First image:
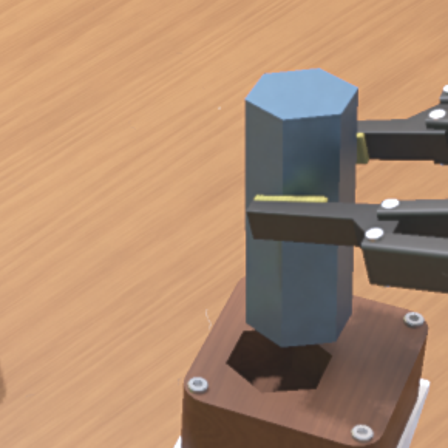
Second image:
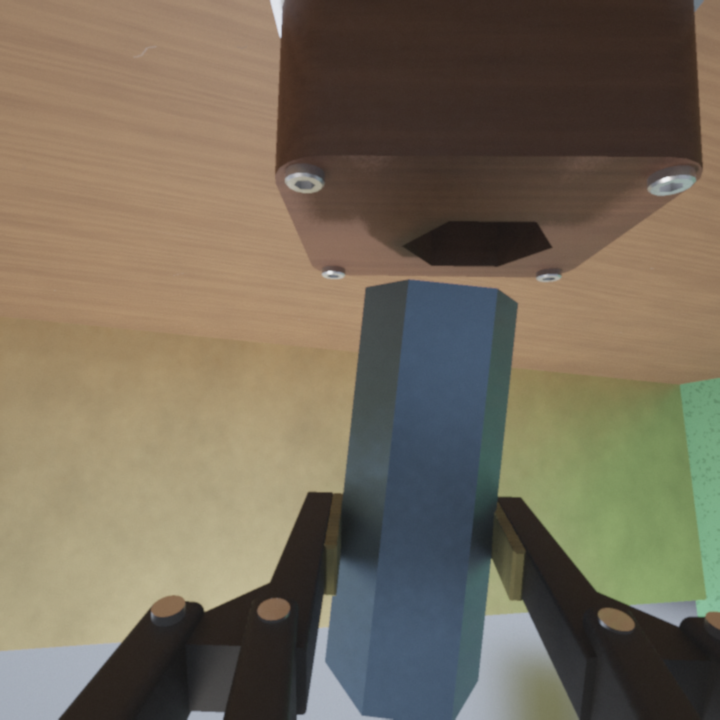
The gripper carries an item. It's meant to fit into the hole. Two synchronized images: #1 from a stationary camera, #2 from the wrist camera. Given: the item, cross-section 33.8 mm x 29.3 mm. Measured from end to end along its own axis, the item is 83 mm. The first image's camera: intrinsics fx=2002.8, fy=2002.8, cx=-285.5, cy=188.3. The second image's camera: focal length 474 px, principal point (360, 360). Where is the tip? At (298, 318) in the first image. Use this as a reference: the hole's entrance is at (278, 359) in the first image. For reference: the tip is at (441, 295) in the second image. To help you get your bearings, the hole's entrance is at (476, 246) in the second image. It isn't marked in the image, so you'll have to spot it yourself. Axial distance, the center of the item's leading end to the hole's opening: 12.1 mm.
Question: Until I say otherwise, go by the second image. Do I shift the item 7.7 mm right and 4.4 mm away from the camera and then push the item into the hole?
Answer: No. Tilt the item's tail end 6° right and 4° toward the camera, pivoting on its tip. Then make that move, and push it straight in.

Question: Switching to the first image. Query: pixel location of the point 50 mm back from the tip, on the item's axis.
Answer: (300, 186)

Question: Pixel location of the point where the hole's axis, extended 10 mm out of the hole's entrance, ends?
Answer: (281, 336)

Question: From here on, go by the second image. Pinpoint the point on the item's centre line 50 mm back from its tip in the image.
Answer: (417, 520)

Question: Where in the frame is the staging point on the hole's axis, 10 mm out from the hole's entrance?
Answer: (476, 289)

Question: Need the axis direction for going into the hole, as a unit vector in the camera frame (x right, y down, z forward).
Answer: [0.02, -0.99, 0.10]

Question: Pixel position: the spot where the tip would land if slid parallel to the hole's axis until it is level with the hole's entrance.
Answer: (441, 242)

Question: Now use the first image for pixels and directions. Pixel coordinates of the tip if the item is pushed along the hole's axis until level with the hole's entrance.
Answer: (296, 346)

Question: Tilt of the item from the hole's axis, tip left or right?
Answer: right

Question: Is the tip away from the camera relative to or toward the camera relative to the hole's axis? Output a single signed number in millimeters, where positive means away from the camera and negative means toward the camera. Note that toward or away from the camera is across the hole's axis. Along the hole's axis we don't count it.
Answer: 7.4
